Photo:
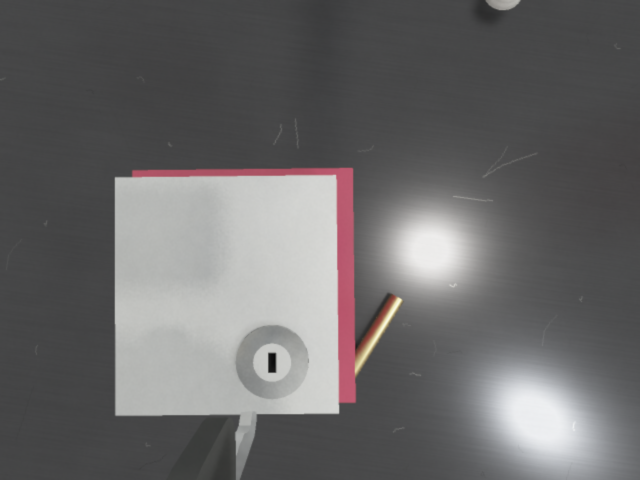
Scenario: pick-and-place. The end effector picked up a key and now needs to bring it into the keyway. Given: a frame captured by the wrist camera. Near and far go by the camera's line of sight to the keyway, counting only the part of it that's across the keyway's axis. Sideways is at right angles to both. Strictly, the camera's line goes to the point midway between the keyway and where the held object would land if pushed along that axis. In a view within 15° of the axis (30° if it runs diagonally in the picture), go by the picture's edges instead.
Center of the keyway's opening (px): [272, 362]
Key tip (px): [251, 415]
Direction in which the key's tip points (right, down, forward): [0.00, 0.01, 1.00]
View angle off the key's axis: 26°
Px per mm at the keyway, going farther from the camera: 3.1
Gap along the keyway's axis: 39.3 mm
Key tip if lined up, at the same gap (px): [250, 415]
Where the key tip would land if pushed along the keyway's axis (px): [272, 362]
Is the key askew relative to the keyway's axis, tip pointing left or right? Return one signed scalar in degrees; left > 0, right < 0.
0
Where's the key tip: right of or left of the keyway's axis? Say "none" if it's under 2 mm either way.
none
